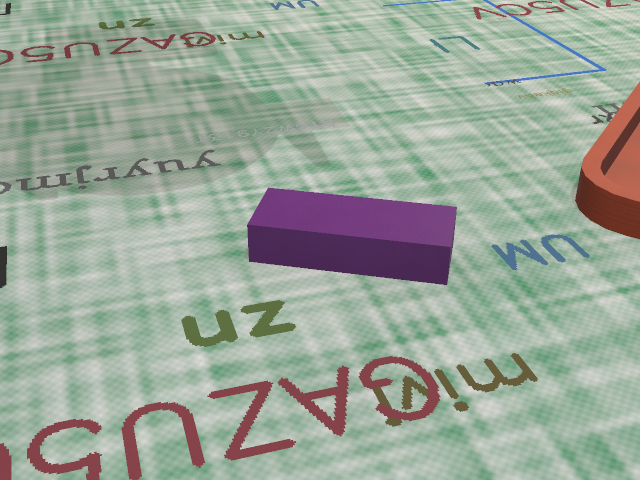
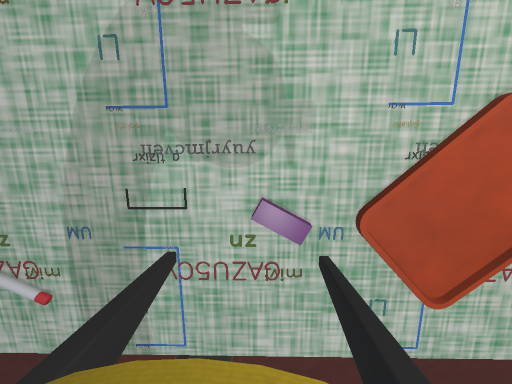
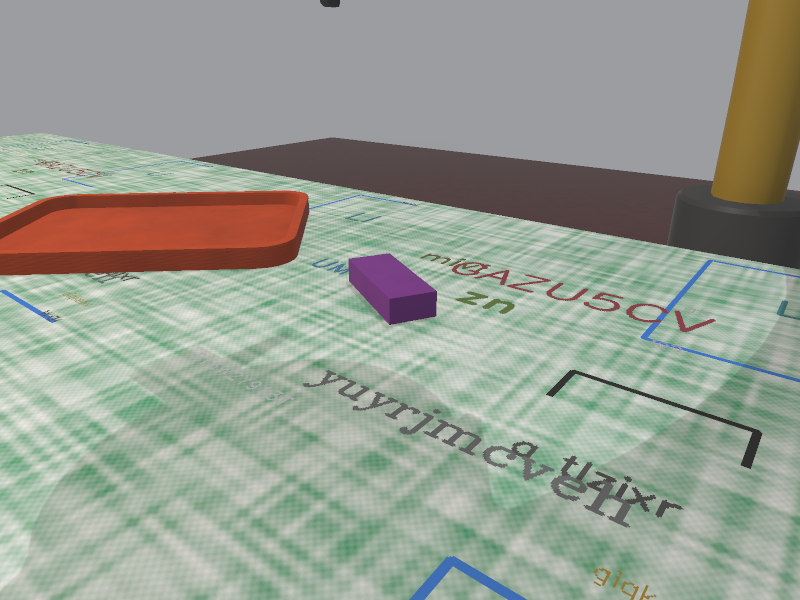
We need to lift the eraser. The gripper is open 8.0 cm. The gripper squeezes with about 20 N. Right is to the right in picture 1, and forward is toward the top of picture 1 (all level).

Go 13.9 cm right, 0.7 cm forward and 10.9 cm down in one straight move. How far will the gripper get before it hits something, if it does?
All the way
